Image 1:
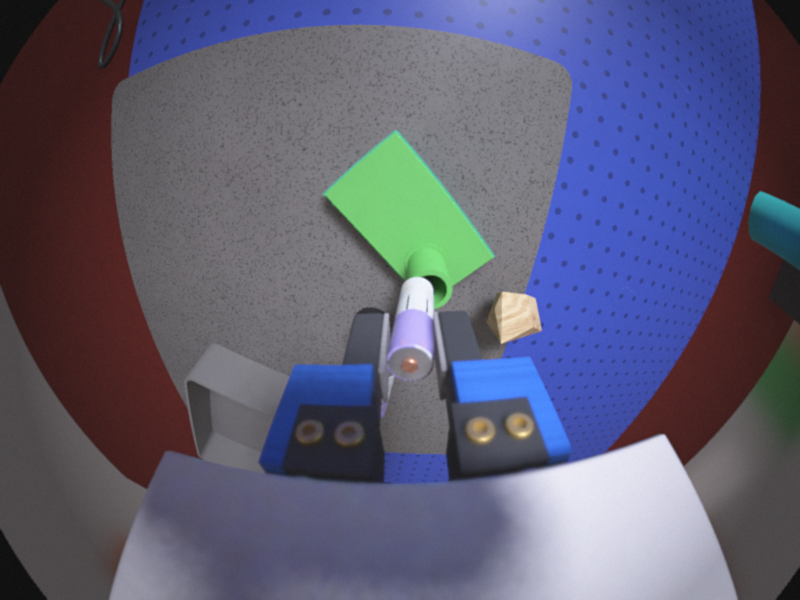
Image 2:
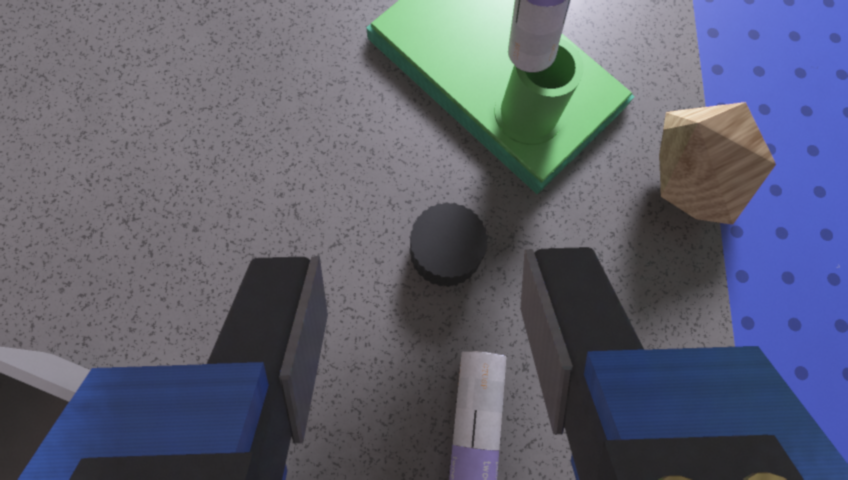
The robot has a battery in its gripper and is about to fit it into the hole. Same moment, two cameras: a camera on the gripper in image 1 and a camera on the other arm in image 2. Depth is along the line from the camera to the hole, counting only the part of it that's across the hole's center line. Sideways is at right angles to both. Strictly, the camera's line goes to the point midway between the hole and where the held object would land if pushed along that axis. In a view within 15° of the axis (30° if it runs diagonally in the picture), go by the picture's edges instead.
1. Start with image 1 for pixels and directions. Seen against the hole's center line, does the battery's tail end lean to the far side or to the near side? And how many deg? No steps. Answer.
near side, 3°

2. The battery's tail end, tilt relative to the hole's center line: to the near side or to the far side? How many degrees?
near side, 3°

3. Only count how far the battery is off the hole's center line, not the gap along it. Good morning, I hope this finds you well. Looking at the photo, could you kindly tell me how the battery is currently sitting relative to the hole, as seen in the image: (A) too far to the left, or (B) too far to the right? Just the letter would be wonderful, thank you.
A

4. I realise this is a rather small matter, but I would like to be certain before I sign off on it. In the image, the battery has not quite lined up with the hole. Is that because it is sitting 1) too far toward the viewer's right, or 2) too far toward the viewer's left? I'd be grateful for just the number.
2

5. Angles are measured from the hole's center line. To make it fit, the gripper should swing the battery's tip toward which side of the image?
Left

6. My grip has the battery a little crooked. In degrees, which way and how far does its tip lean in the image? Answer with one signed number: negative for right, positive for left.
-4°

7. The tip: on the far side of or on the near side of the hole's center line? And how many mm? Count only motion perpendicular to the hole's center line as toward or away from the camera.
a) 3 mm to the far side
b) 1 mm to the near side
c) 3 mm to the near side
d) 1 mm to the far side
c

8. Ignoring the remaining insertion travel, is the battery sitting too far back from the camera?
No.
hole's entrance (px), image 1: (430, 290)
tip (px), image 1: (417, 291)
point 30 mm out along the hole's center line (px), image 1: (436, 327)
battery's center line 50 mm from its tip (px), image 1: (409, 364)
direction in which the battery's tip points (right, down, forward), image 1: [0.06, -0.47, 0.88]
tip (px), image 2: (531, 51)
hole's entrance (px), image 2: (549, 65)
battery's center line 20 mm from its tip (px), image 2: (541, 6)
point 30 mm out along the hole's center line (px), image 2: (577, 0)
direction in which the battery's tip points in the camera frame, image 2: [0.05, 0.30, 0.95]
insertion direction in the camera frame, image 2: [-0.03, 0.26, 0.96]
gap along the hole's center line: 5 mm
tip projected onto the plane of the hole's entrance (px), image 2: (528, 61)
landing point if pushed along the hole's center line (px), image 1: (416, 286)
